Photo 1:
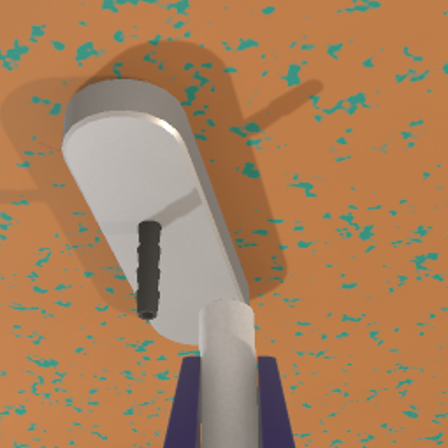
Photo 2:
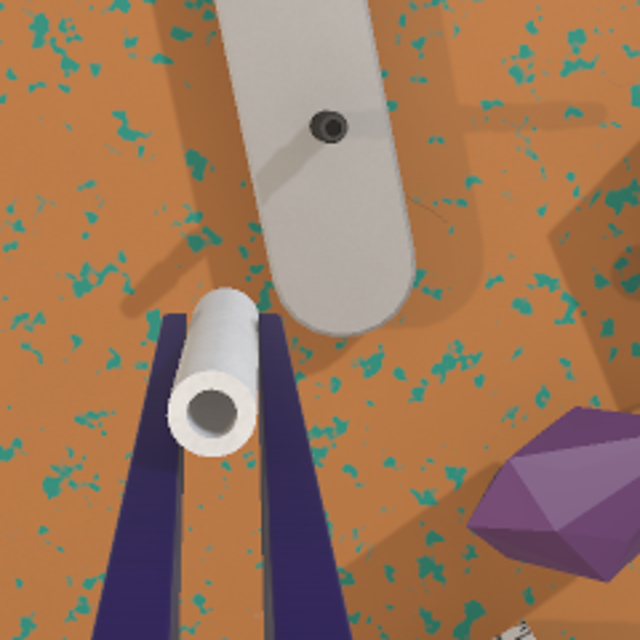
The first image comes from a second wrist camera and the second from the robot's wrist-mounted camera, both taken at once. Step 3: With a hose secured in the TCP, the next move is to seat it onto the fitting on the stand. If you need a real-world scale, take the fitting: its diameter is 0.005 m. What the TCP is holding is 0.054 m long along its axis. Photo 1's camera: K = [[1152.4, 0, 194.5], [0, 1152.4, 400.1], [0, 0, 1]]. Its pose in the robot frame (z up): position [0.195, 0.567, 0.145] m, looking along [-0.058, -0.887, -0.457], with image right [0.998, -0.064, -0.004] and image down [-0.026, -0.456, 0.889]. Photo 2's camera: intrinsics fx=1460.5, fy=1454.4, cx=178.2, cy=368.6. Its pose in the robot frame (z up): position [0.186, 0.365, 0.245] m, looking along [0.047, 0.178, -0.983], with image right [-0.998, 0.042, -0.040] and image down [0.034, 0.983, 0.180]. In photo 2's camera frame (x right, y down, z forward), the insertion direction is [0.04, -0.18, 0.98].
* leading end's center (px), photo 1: [226, 313]
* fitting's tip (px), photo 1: [147, 315]
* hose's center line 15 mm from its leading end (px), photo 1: [228, 387]
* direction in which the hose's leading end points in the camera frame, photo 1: [-0.01, -0.87, 0.49]
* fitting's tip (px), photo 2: [333, 128]
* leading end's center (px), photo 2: [225, 320]
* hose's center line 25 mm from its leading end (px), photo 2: [220, 357]
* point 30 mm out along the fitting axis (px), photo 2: [348, 132]
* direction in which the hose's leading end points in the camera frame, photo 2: [0.06, -0.22, 0.97]
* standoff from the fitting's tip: 16.2 mm
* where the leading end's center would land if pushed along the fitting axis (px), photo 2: [226, 305]
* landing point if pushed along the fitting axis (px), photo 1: [225, 237]
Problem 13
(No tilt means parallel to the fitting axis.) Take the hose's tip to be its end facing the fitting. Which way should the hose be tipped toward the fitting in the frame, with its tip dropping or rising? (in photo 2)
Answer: dropping
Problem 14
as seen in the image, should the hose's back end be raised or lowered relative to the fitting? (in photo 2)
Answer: it should be raised.
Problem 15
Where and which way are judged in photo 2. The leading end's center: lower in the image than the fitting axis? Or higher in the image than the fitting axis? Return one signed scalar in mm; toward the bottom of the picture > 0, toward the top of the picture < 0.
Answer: 26.9
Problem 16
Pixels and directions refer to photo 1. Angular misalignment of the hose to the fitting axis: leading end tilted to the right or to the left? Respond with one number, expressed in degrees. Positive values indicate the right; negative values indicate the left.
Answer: -1
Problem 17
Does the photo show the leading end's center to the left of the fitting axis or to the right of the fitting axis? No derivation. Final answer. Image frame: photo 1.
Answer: right
